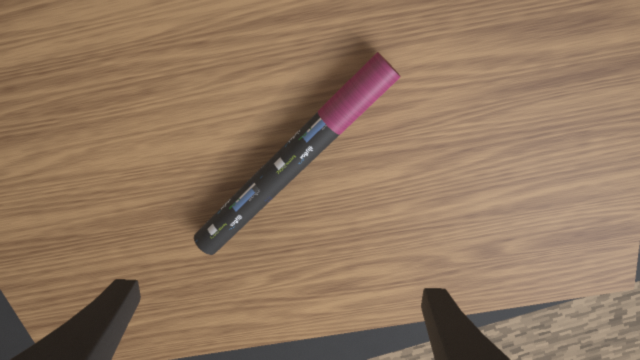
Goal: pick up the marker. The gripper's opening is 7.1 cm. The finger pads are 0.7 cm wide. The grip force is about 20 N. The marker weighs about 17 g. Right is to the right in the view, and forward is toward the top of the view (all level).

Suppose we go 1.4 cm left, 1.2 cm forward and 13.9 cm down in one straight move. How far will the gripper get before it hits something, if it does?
About 12.1 cm
